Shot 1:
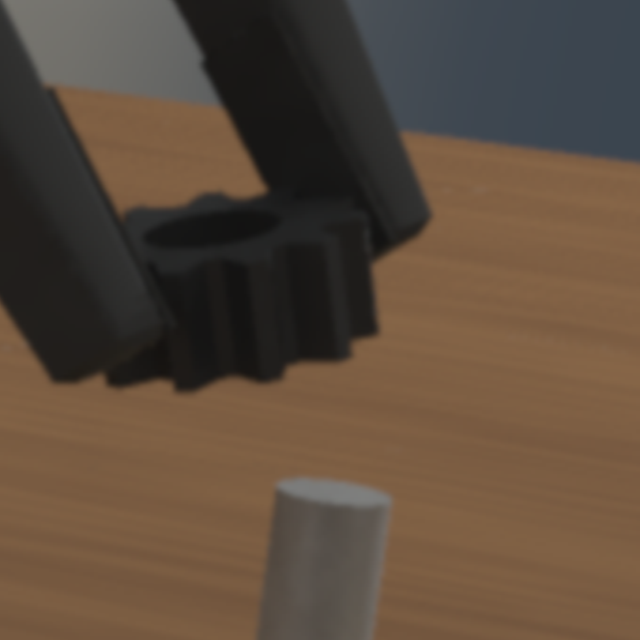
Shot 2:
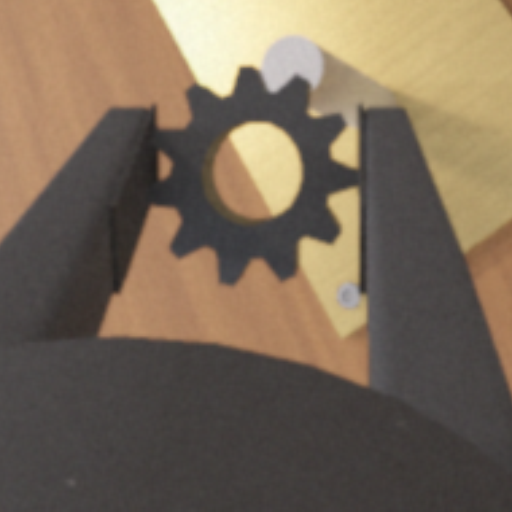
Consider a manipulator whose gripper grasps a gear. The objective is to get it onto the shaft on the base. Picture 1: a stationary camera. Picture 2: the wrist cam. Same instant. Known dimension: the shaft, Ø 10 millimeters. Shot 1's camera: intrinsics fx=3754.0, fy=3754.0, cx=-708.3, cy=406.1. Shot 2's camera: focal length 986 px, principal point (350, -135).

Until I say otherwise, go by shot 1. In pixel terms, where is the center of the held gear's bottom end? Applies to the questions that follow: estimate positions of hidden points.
(227, 345)
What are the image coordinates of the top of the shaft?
(333, 492)
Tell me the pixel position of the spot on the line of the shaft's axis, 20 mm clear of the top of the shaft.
(364, 271)
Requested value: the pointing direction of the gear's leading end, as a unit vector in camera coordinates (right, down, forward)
[0.19, 0.95, 0.26]
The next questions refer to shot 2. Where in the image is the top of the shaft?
(291, 67)
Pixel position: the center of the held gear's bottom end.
(259, 170)
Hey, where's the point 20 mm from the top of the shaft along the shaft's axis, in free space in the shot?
(244, 43)
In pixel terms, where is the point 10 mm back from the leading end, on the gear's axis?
(252, 172)
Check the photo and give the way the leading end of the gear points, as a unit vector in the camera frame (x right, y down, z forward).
[0.00, 0.27, 0.96]
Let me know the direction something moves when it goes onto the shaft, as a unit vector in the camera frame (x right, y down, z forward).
[0.26, 0.34, 0.90]
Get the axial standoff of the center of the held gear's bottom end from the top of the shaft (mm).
10.0
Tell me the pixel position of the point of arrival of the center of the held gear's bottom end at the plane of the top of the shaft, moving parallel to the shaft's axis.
(282, 174)
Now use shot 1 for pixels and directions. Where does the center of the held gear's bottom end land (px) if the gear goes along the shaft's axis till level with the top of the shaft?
(213, 451)
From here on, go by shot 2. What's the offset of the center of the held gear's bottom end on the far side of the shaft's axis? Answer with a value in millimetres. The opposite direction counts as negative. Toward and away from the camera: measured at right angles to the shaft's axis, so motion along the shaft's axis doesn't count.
-4.2
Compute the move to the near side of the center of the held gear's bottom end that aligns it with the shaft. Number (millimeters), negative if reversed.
-4.2
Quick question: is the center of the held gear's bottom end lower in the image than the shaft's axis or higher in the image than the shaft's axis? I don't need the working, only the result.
lower
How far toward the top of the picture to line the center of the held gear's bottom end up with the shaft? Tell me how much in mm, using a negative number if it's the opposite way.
+15.1
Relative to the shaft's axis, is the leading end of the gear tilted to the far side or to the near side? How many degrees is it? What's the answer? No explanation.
16° to the far side
